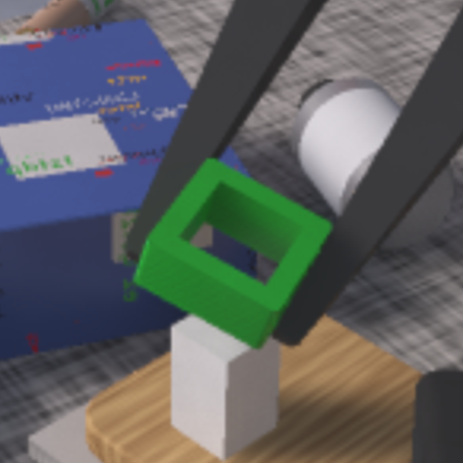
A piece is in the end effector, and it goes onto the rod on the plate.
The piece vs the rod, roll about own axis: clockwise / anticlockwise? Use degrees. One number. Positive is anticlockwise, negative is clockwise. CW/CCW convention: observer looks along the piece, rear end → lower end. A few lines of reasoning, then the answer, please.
Across its lower end, its midline runs from (163, 238) to (287, 307)
Matched to the rod, that would run from (179, 225) to (273, 321)
So it's rolled about 21° anticlockwise
Answer: +21
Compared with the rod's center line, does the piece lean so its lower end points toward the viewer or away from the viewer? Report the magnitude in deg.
13 degrees away
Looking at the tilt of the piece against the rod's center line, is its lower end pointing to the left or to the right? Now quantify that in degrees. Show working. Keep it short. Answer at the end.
Lower end at (225, 272)
10 mm back along its center line: (238, 241)
If it were straight, that would be at (226, 232)
The difference has a component of 12.1 px to the right
At about 5.0 px/mm, that's 12.1 / 5.0 = 2.4 mm
Its rear end leans asin(2.4 / 10) = 14° that way, so its lower end points to the left
Answer: 14 degrees left
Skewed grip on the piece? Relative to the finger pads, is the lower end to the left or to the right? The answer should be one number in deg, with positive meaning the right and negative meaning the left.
0
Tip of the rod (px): (226, 327)
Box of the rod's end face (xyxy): [171, 294, 282, 362]
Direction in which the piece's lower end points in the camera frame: [-0.30, 0.58, 0.76]
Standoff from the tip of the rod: 13.8 mm
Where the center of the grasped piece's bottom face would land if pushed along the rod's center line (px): (224, 326)
